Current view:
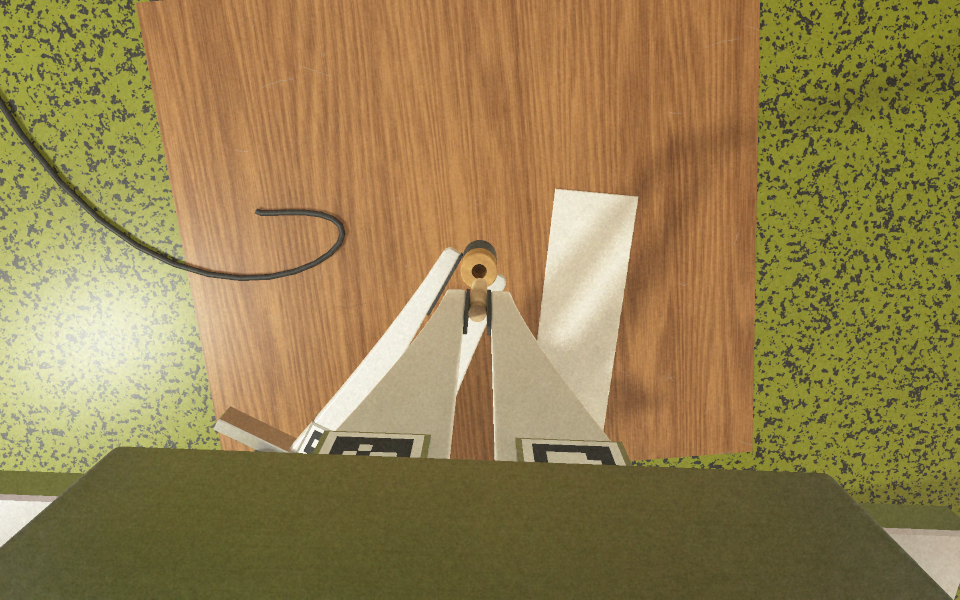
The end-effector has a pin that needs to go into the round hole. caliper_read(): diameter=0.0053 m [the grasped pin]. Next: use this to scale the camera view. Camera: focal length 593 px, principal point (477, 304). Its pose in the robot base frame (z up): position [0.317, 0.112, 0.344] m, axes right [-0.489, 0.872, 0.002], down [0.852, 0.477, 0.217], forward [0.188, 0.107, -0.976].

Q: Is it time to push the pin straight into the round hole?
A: Not yet. Move the pin 1 mm up in the image. Then push it straight in.
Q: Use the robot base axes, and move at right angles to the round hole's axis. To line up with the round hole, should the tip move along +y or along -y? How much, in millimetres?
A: -y, 1 mm
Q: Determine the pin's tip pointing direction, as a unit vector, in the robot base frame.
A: [-0.11, -0.03, -0.99]
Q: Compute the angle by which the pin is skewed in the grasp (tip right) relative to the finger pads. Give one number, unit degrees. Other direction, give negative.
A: 1
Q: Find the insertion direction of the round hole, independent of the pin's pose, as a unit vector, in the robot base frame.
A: [-0.07, -0.03, -1.00]
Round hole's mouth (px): (479, 271)
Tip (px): (479, 285)
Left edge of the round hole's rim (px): (471, 271)
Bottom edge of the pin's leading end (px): (479, 293)
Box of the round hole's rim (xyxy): [471, 264, 486, 278]
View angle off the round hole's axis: 14°
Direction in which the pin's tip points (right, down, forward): [0.03, -0.32, 0.95]
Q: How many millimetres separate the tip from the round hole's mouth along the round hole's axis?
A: Can't tell exactly when looking along the axis: probably 10 to 32 mm. A side view would settle it.
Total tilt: 2°
